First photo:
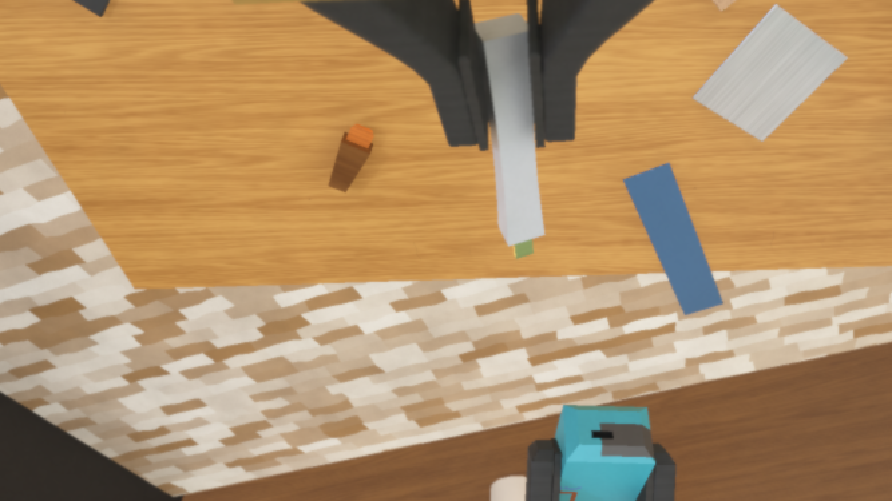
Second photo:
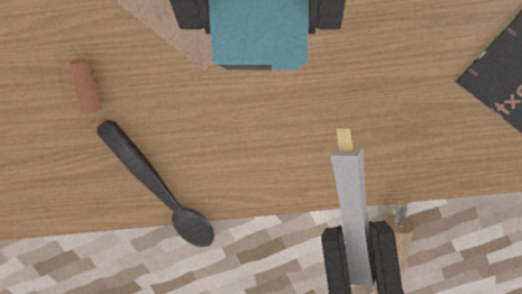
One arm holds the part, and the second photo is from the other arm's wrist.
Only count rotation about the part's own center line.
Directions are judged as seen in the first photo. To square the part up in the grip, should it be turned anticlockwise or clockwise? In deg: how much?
clockwise, 20°
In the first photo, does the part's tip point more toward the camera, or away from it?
away
